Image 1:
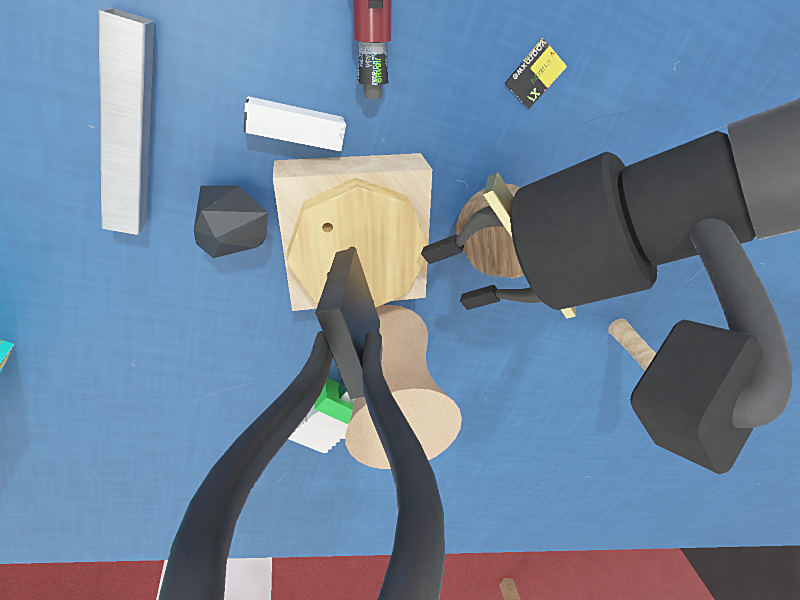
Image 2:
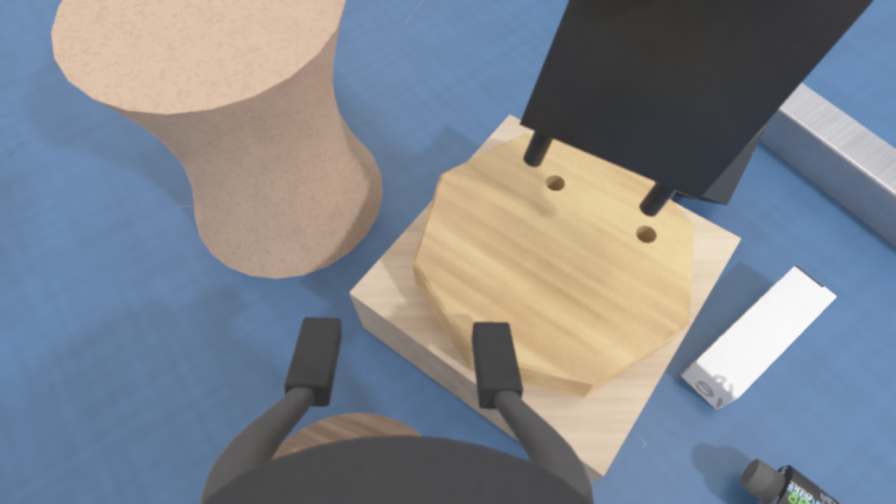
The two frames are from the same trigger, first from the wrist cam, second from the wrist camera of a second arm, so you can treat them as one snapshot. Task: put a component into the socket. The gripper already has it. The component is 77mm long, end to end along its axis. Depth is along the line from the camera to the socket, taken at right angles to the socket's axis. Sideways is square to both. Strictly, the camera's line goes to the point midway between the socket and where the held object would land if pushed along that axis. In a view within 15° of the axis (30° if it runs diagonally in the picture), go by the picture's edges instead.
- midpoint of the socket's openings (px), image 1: [329, 252]
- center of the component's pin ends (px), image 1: [361, 276]
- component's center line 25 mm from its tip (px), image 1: [357, 297]
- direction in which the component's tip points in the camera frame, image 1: [0.01, -0.48, 0.88]
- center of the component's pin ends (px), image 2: [589, 185]
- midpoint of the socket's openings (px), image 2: [599, 208]
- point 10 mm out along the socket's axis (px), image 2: [606, 189]
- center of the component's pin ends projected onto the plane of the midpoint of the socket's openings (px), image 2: [570, 240]
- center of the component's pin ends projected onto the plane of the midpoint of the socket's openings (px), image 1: [355, 252]

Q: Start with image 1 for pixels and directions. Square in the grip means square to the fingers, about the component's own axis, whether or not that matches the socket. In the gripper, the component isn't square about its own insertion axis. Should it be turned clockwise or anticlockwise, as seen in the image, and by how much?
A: clockwise, 15°

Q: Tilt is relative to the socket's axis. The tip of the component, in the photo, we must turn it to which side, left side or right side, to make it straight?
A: left

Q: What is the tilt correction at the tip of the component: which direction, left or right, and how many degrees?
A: Left, 11°

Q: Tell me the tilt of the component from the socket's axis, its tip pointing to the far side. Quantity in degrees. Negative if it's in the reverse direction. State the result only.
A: 8

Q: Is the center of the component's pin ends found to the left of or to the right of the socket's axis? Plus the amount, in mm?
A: 15.3 mm right

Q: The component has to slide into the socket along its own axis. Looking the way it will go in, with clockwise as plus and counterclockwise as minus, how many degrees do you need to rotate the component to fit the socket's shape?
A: +15°

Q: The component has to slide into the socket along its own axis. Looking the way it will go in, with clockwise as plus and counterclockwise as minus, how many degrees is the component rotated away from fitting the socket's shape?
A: -15°

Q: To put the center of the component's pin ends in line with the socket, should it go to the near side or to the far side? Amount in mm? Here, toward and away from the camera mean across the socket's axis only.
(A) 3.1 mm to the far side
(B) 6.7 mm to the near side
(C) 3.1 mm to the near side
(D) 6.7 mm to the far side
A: C

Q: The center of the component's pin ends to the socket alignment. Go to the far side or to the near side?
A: near side

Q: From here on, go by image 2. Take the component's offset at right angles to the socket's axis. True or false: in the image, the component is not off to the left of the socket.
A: False

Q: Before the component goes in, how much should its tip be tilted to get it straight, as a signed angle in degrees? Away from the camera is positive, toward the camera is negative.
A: +10°
